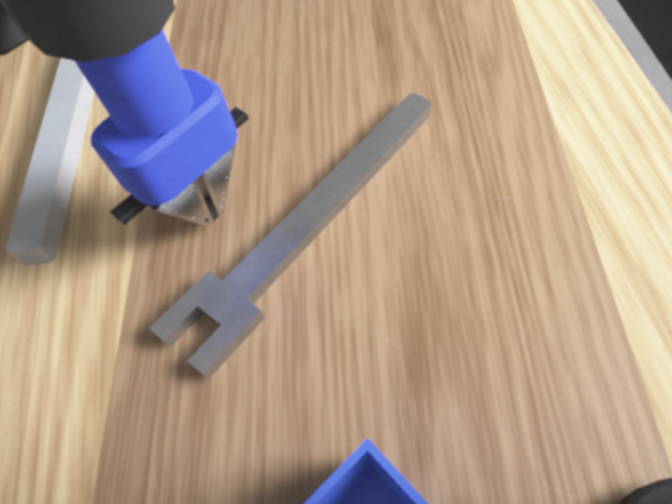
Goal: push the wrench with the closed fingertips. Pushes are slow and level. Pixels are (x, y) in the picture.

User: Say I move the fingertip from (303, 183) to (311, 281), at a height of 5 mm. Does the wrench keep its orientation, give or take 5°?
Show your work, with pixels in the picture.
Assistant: In the picture, it goes mostly down.
The center of mass is at (306, 222).
The push's line passes through the center of mass.
Pushing down, through the center of mass, slides it with almost no turn.
Answer: Yes
